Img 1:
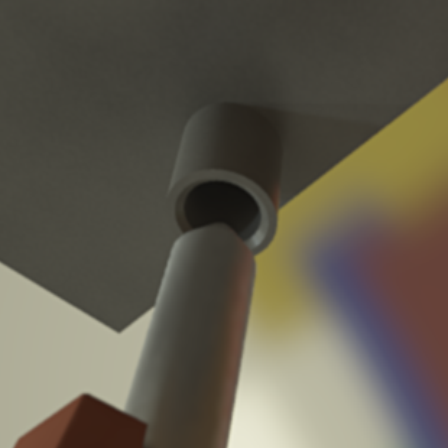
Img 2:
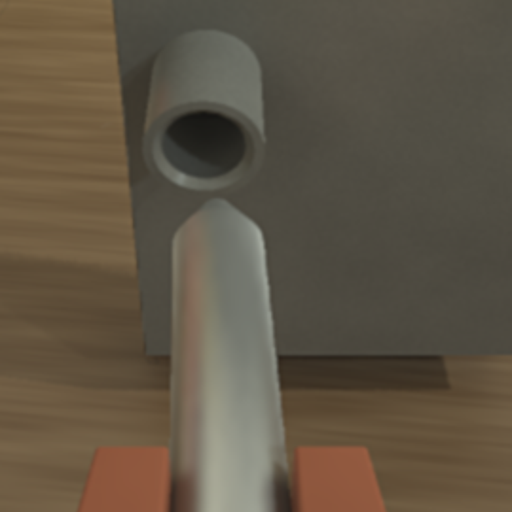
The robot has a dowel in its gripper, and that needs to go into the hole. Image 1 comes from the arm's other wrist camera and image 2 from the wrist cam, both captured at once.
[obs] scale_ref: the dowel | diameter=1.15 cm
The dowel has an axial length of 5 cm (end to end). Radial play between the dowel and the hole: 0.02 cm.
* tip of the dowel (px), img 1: [221, 233]
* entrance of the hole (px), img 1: [222, 218]
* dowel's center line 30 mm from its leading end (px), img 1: [184, 393]
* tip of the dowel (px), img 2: [216, 208]
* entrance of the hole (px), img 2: [203, 151]
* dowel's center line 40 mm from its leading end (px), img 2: [229, 487]
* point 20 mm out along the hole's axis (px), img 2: [199, 253]
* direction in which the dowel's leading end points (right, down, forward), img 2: [-0.04, -0.59, 0.81]
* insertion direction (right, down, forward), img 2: [0.00, -0.59, 0.81]
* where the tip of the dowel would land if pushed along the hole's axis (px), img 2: [217, 169]
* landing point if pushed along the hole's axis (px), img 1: [226, 198]
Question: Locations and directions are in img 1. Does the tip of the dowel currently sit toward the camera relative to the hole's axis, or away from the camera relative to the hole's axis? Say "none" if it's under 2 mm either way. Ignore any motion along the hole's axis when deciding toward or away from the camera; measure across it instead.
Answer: toward
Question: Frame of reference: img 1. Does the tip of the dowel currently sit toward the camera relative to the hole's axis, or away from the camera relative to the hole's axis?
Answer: toward
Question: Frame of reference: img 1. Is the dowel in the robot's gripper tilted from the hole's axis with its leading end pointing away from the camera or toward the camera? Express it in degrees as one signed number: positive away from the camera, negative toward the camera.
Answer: 1.4
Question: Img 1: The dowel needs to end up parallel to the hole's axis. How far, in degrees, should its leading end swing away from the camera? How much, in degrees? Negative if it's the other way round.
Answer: -1.4
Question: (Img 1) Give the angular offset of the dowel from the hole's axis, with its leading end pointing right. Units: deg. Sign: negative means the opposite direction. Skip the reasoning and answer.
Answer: 2.2
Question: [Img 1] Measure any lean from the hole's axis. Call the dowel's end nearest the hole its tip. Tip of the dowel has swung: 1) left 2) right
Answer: 2
